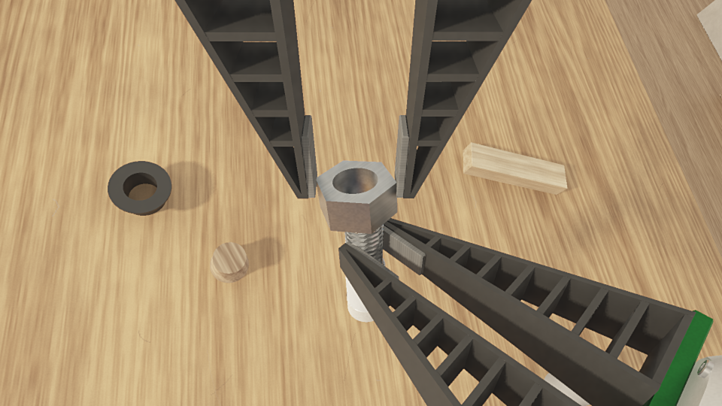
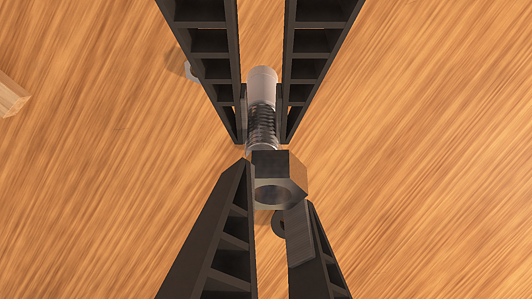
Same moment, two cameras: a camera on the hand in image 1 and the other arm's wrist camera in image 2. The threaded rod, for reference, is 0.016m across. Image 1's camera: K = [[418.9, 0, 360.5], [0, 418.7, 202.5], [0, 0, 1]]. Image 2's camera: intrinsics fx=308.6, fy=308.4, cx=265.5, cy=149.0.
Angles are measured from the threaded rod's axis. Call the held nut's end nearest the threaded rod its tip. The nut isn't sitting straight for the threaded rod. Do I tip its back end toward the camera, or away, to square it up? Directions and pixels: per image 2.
Toward
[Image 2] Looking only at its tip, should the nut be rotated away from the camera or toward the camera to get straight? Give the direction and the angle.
Away from the camera, 5.6°
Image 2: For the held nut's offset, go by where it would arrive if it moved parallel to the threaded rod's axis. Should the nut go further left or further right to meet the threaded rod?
left
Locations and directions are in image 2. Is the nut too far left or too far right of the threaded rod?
right
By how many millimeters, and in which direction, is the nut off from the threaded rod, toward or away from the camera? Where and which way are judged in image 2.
1.9 mm toward the camera
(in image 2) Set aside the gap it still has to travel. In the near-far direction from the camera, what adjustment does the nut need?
Move it farther from the camera.
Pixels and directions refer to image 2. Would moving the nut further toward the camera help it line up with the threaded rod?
No
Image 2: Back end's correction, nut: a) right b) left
a
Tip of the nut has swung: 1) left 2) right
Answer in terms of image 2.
2
